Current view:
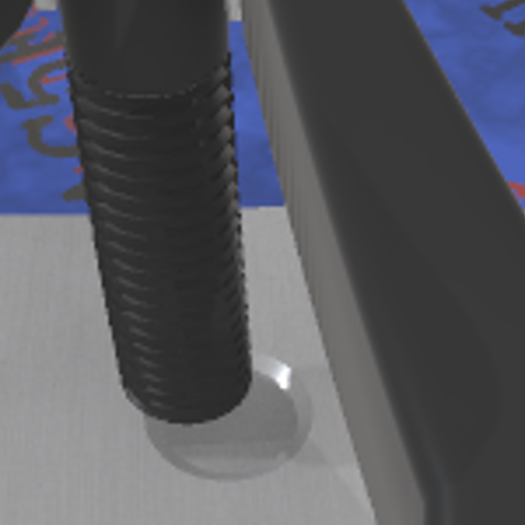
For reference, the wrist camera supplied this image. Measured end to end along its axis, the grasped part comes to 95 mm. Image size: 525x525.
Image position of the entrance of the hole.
(228, 412)
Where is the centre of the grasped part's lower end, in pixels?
(187, 377)
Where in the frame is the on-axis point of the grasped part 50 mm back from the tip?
(146, 42)
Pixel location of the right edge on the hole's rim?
(295, 401)
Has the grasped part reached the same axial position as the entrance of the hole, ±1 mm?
No
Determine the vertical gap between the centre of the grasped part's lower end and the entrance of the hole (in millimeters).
7.6 mm
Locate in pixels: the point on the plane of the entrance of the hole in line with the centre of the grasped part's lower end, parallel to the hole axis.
(195, 411)
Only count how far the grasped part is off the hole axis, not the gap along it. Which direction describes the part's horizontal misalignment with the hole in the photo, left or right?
Left
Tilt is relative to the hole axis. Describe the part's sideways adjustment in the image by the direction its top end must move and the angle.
Left, 2.3°
